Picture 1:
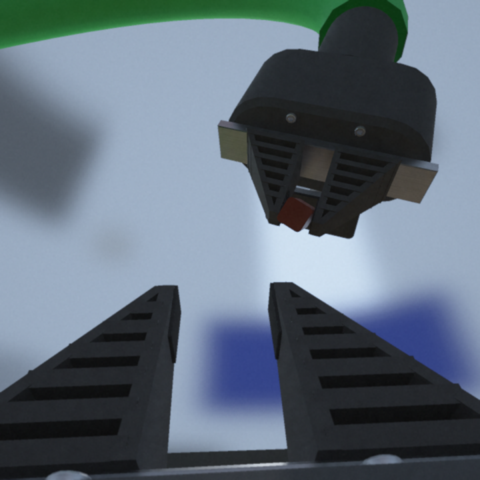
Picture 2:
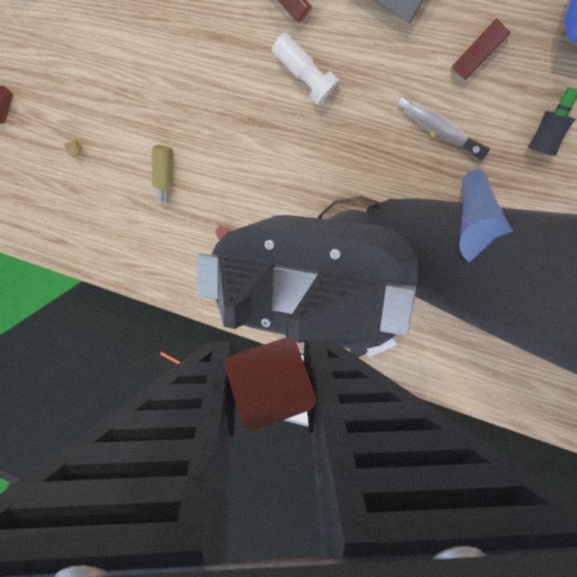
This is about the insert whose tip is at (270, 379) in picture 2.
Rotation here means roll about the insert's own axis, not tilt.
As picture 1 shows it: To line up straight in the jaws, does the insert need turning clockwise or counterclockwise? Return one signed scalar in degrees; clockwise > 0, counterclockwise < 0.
-17.1
